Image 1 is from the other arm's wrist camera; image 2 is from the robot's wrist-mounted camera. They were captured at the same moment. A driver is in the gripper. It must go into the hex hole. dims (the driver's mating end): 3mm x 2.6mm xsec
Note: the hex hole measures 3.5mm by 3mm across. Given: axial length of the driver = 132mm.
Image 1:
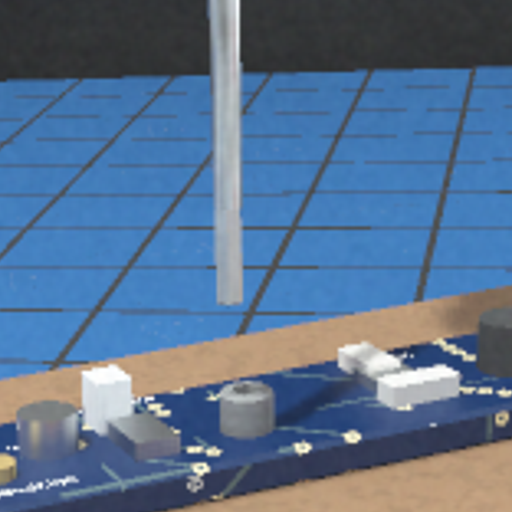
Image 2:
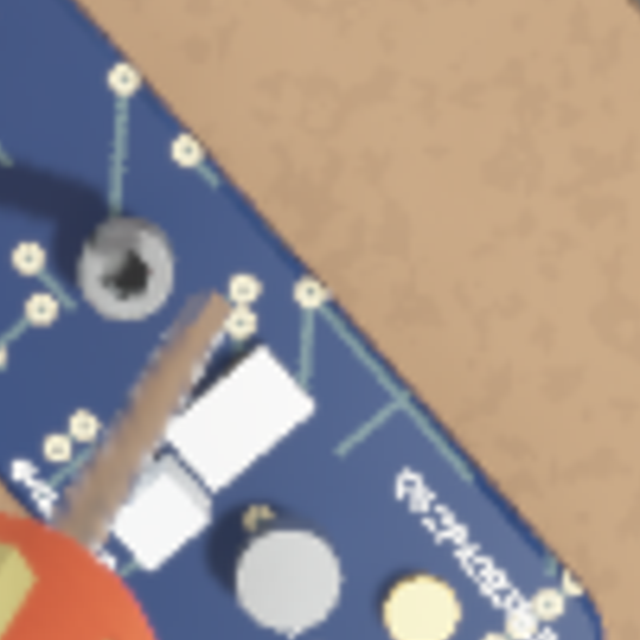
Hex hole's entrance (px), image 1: (246, 389)
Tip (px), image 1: (229, 303)
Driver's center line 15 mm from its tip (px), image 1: (227, 158)
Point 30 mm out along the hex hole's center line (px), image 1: (242, 115)
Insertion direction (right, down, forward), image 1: [0.08, 0.91, 0.41]
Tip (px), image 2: (208, 312)
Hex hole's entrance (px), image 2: (125, 275)
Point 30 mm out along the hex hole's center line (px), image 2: (105, 370)
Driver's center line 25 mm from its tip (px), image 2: (148, 411)
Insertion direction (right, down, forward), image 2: [0.08, -0.32, 0.95]
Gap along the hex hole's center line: 11.5 mm
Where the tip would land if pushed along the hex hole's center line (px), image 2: (211, 278)
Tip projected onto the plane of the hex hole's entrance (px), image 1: (231, 406)

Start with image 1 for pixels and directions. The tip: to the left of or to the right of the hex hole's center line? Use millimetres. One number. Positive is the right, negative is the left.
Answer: -1.6

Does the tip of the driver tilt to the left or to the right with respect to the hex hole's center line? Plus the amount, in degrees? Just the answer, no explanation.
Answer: 0°

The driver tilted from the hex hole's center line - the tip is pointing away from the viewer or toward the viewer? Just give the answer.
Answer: Toward

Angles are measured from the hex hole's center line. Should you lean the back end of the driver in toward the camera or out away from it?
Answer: toward

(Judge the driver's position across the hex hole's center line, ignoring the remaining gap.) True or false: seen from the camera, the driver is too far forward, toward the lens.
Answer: True

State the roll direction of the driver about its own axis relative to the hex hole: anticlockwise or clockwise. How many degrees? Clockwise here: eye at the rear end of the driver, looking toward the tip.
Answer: Unclear from this view: somewhere between 27° clockwise and 4° anticlockwise. I'd look again from closer, or from another side.

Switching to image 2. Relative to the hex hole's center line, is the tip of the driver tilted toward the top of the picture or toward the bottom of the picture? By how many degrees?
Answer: 2° up

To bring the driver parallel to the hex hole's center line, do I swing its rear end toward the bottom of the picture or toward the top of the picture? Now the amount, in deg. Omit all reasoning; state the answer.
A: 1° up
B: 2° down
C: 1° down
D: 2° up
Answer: D
